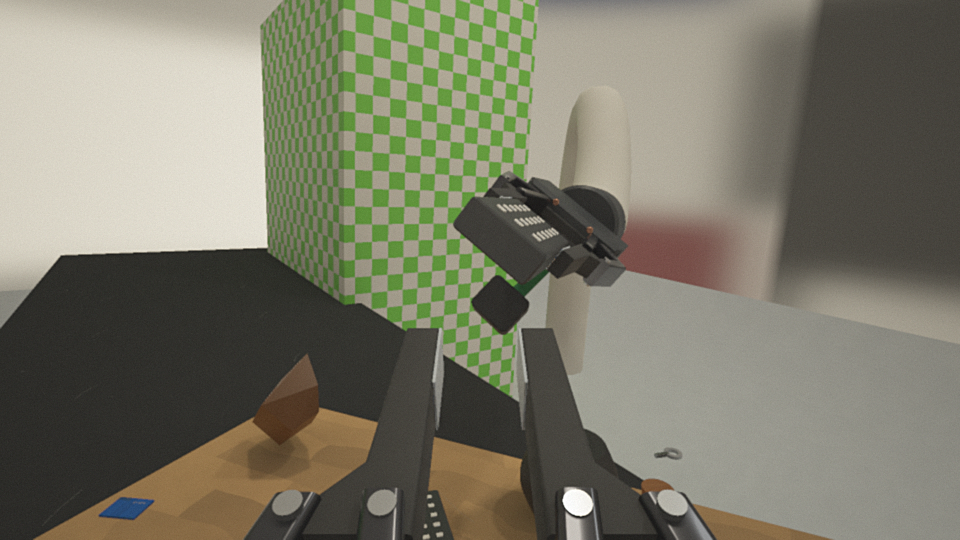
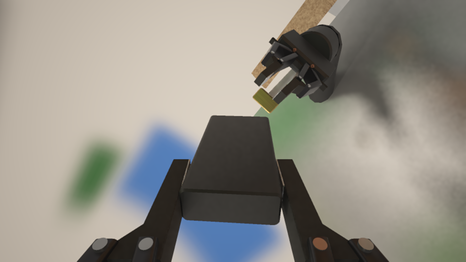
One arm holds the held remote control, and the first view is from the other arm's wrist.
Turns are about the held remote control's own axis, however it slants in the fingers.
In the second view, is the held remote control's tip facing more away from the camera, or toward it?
away
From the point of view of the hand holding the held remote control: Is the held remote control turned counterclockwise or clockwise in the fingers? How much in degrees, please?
0°
